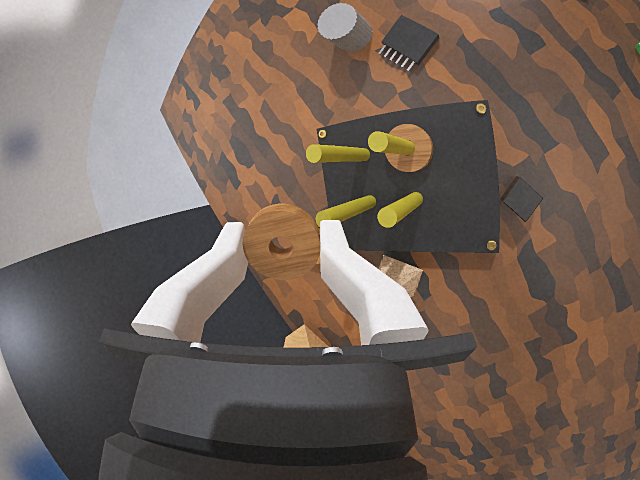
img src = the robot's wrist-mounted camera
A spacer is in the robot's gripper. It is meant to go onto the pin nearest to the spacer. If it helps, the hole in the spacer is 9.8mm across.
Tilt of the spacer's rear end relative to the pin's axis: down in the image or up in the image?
down
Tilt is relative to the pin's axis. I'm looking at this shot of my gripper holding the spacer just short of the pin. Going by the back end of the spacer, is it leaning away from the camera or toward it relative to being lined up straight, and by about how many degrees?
Toward the camera, 27°
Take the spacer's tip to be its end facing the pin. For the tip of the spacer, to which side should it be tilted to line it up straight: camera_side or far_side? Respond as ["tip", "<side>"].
["tip", "camera_side"]
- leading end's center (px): x=283, y=238
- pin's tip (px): x=323, y=220
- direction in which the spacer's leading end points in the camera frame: [-0.02, -0.45, 0.89]
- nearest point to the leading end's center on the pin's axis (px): x=285, y=235
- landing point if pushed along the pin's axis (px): x=321, y=222
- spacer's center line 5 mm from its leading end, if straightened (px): x=275, y=241
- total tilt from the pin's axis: 34°
